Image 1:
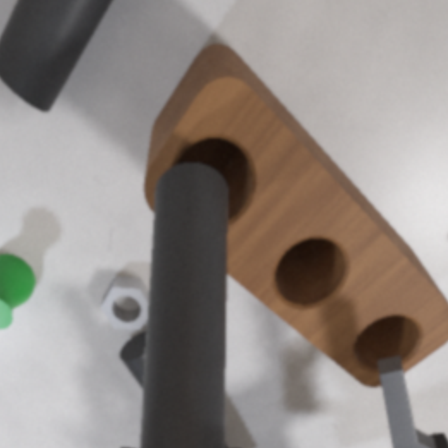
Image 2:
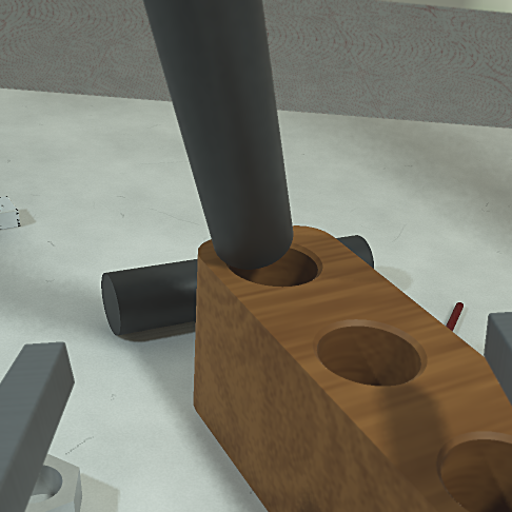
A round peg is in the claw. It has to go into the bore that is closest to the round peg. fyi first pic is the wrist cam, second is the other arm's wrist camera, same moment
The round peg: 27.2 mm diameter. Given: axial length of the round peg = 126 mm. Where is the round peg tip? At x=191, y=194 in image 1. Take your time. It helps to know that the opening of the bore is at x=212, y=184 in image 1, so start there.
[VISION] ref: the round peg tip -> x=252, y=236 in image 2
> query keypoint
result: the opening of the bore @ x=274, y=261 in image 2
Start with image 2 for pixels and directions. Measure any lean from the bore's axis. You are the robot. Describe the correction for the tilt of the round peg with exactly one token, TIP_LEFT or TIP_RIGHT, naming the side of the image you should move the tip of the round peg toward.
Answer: TIP_LEFT
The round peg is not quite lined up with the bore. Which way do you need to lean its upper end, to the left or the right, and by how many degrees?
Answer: To the right, 11°
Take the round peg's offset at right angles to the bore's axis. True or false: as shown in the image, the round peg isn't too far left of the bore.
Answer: False
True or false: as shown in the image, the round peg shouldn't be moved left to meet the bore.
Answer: True
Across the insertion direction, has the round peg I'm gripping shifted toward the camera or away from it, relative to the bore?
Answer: It has shifted away from the camera.
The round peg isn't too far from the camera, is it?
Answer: Yes, it is.
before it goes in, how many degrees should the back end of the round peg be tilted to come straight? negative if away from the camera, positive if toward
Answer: -25°
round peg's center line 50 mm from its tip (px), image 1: x=187, y=313
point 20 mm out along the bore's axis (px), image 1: x=214, y=205
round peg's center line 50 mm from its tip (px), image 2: x=227, y=115
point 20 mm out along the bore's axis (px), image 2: x=279, y=205
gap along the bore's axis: 7.4 mm
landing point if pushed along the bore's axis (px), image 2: x=251, y=256
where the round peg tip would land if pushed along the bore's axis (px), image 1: x=191, y=187
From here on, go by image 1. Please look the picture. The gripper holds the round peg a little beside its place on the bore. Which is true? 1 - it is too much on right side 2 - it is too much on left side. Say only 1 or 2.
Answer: 2
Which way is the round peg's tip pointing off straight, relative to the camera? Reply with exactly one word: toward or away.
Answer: toward
